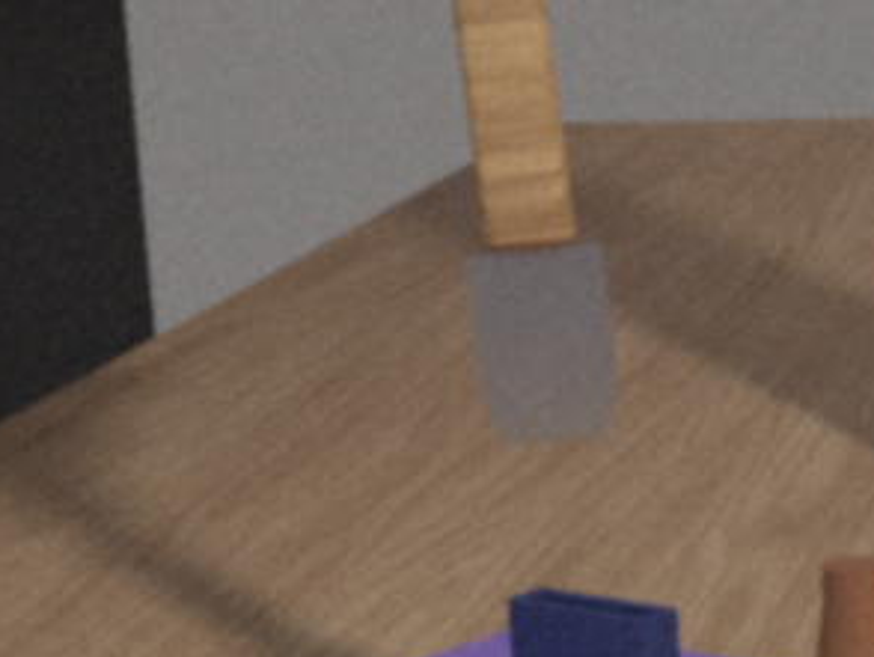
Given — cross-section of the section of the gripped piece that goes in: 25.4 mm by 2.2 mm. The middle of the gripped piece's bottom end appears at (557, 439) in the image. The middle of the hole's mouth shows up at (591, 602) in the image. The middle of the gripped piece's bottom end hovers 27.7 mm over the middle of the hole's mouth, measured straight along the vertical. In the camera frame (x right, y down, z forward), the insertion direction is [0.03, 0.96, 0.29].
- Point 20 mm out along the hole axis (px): (585, 497)
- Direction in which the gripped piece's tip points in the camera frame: [0.10, 0.95, 0.28]
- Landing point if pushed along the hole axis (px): (566, 583)
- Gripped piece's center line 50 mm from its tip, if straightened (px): (541, 171)
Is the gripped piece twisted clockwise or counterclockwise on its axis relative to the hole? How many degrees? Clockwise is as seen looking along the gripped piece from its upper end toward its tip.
Counterclockwise, 35.4°
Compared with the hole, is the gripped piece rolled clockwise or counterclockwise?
Counterclockwise
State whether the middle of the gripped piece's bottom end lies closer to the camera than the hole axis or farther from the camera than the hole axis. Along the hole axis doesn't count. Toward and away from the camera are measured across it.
Farther
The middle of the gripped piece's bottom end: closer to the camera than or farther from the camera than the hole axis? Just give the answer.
Farther
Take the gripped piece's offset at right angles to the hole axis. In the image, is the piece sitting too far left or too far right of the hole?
Left
